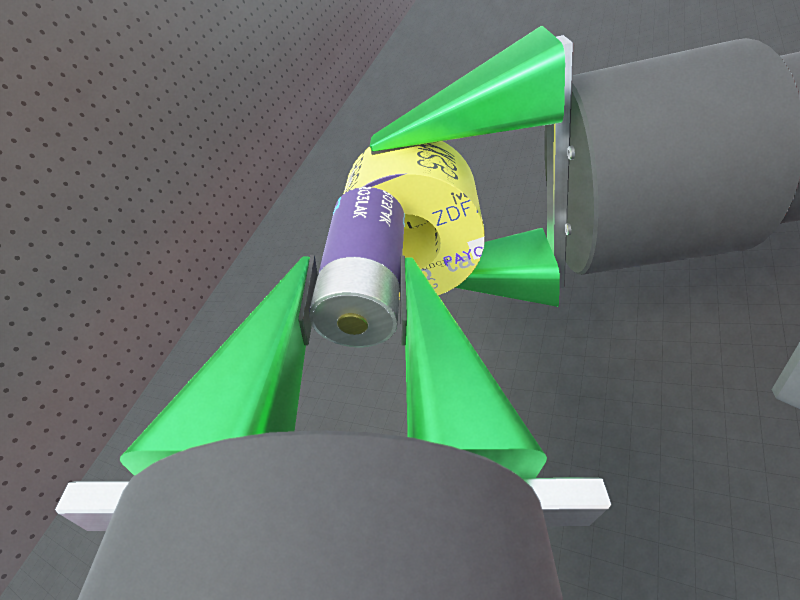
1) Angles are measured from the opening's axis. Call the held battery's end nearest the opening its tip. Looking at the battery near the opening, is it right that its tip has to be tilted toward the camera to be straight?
No

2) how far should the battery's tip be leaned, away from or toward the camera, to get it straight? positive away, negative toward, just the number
+7°

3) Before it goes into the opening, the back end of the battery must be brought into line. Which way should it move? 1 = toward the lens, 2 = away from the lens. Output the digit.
1

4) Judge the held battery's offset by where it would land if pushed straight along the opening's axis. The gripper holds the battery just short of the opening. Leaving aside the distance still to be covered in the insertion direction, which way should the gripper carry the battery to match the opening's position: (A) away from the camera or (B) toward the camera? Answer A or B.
A

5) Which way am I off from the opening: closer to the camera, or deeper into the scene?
Closer to the camera.

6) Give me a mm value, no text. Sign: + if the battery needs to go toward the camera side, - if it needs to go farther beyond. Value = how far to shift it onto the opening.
-12.7

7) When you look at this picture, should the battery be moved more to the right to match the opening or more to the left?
right

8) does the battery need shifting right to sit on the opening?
yes
